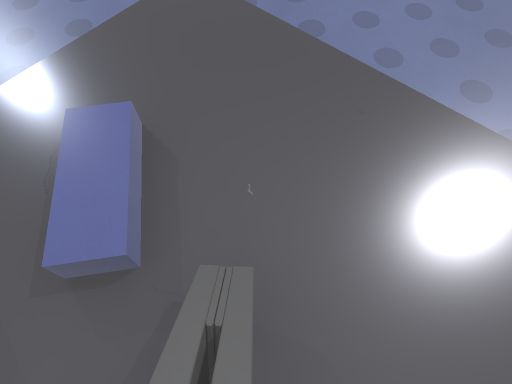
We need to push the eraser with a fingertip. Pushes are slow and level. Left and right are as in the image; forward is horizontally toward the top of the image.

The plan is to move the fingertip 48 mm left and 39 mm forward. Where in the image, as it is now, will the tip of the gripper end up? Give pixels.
(83, 169)

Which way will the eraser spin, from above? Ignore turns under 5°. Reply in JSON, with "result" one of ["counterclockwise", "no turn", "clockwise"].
{"result": "clockwise"}

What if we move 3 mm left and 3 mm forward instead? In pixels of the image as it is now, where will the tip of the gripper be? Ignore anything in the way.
(217, 284)

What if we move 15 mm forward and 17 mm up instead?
(223, 215)
